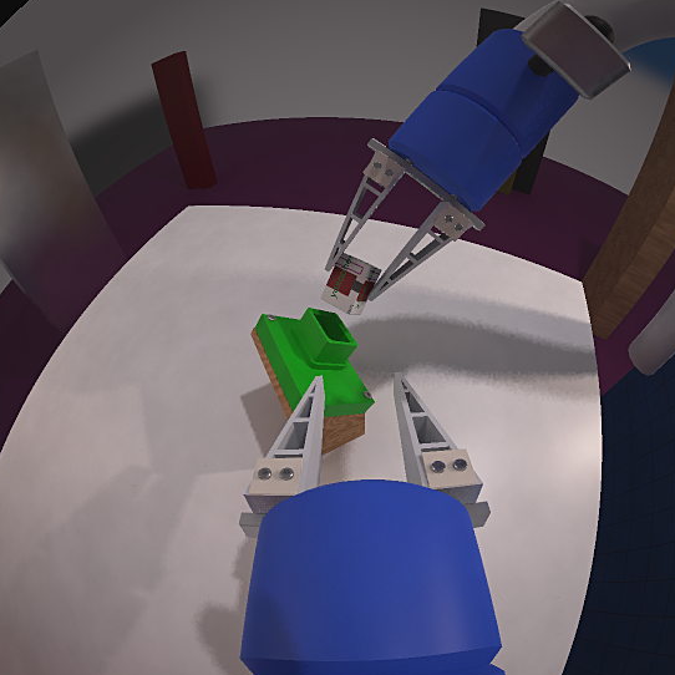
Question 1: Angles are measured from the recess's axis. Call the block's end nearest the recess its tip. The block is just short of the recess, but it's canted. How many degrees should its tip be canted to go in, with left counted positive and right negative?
+11°
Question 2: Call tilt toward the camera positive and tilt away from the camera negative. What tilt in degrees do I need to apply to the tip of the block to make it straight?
-10°
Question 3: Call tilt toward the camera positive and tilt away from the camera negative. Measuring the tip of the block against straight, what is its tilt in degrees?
+10°
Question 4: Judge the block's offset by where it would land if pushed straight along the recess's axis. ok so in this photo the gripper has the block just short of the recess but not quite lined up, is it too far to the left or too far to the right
too far to the left
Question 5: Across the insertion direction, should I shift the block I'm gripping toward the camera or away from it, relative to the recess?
I should shift it toward the camera.
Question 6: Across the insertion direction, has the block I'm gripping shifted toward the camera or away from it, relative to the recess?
It has shifted away from the camera.
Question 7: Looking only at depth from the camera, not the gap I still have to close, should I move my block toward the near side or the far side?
Toward the near side.
